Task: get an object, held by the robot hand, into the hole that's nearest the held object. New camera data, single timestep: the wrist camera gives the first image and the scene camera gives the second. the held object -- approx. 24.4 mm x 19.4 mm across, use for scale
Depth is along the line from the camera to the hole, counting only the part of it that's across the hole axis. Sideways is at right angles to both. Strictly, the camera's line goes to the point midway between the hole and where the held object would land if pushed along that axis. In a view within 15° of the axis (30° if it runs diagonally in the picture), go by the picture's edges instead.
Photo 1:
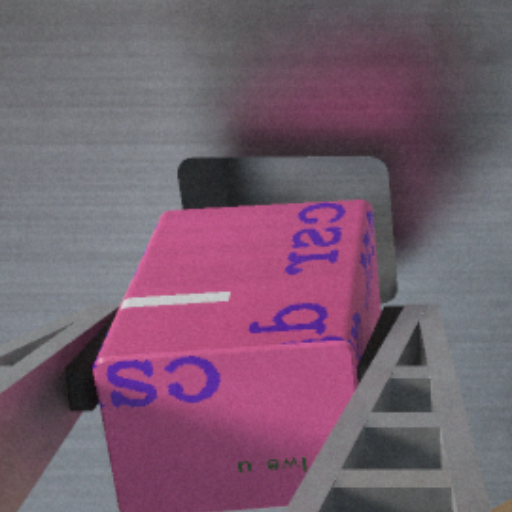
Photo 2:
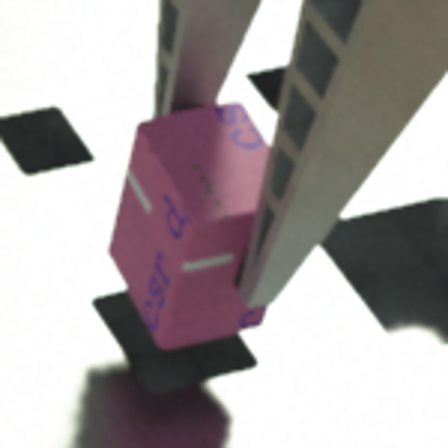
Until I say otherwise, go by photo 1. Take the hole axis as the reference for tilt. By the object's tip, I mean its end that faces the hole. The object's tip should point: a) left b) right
b
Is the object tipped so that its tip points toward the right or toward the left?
Its tip points toward the left.
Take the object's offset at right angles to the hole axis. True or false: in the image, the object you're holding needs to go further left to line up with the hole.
True
